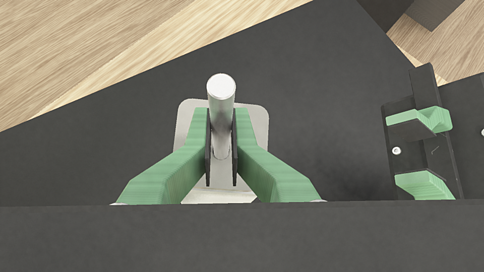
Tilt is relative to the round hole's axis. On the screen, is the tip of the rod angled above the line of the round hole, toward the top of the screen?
No

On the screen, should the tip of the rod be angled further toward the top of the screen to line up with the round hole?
Yes

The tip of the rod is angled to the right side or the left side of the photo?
It is angled to the right side.

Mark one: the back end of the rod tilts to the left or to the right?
left

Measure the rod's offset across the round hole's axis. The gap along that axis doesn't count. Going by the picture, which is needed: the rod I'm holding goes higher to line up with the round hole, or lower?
higher

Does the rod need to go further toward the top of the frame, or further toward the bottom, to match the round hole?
Further toward the top

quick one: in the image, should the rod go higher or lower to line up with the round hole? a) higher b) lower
a
